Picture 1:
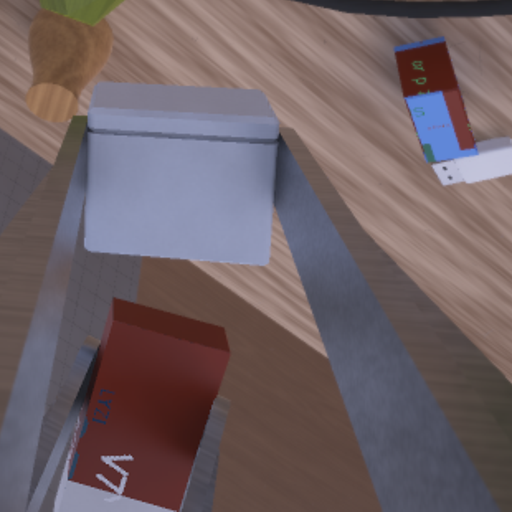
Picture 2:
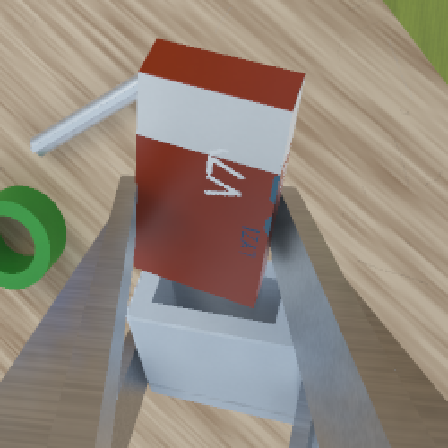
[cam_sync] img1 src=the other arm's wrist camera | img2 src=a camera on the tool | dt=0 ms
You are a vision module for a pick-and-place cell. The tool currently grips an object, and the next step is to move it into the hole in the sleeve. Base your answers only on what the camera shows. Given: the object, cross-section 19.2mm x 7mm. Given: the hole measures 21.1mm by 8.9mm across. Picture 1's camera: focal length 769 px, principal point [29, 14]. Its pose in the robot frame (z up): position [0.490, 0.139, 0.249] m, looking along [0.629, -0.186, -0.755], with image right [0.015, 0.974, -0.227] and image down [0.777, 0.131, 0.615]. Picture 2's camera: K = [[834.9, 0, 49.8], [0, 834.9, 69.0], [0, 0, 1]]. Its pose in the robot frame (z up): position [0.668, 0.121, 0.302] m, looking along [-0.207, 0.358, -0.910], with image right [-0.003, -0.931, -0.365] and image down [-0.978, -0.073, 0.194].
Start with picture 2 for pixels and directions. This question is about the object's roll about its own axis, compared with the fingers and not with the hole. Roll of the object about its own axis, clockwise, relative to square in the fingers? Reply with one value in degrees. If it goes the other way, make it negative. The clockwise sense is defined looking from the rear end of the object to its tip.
16

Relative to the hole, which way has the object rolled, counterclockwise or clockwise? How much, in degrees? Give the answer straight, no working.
clockwise, 3°

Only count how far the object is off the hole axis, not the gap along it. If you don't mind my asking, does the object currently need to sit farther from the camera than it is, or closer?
farther

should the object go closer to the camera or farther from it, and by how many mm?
farther from the camera, 5.3 mm

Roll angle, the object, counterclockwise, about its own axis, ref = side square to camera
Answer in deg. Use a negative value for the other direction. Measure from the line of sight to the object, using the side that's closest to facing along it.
-12

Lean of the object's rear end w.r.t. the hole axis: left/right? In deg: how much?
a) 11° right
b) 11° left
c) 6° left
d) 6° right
a

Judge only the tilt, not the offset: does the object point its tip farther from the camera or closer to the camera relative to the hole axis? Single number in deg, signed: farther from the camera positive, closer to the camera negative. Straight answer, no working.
6
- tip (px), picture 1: [170, 323]
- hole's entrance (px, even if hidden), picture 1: [173, 235]
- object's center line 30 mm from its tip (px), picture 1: [123, 475]
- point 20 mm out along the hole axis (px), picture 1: [168, 342]
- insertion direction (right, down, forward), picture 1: [0.01, -0.98, -0.19]
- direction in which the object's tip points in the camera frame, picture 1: [0.23, -0.95, -0.20]
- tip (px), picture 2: [198, 269]
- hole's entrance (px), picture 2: [217, 291]
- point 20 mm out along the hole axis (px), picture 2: [200, 212]
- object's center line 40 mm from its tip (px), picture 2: [219, 85]
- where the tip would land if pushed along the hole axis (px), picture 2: [210, 319]
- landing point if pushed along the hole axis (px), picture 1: [173, 251]

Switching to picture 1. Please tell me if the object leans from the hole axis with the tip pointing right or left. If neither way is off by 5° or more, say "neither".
right
